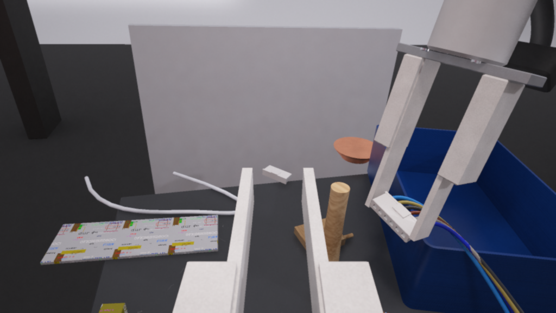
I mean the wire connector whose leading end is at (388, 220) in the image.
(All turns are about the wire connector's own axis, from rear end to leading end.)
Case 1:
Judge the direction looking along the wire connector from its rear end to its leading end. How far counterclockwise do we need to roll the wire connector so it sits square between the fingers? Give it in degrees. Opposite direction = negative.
-12.7

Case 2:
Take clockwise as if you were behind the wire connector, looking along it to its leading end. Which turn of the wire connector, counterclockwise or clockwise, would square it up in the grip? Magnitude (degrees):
Clockwise, 12.7 degrees

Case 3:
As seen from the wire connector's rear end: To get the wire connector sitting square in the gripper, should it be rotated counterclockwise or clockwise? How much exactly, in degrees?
Clockwise, 12.7 degrees
